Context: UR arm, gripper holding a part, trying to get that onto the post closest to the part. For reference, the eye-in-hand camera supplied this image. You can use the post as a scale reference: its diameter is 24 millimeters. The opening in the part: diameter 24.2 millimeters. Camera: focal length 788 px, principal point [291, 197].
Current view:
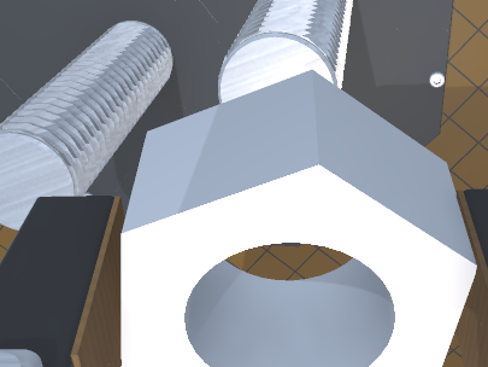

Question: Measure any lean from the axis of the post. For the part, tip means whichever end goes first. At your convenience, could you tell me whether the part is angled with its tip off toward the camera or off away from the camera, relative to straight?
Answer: Toward
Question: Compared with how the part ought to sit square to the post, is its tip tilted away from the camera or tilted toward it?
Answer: Toward it
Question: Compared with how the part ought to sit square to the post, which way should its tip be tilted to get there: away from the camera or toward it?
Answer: Away from the camera
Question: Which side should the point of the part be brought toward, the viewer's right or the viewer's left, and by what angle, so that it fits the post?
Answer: The viewer's right, 9°
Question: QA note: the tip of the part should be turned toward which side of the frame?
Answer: Right
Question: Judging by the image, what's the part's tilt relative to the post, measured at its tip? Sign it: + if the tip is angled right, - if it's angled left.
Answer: -9°
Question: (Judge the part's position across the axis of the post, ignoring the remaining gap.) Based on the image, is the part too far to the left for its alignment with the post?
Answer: No
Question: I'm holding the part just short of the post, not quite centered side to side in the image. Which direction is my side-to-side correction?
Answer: Leftward.
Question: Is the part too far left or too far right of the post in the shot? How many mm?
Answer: Right, 6.8 mm
